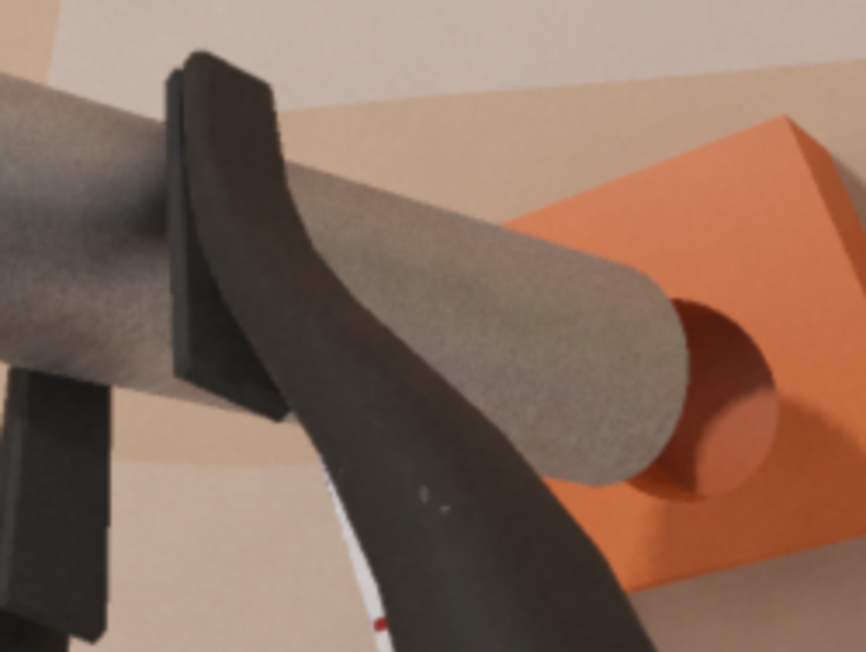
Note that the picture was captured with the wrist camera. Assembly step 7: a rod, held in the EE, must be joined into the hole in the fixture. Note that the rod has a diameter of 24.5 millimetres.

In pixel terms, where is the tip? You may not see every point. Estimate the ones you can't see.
(610, 374)
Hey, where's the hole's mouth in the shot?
(673, 398)
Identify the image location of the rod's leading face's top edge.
(623, 283)
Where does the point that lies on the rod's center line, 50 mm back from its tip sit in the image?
(242, 279)
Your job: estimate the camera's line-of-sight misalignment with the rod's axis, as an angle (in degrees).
43°
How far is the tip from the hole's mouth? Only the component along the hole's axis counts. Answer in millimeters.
28.0 mm
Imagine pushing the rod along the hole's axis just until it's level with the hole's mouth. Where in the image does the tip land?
(684, 389)
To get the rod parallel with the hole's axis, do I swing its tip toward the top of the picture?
Yes
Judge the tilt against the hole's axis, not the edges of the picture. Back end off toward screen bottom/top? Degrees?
Toward screen top, 3°
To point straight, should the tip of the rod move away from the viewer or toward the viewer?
away
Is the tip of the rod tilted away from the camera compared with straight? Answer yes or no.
no
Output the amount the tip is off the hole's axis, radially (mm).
1.8 mm
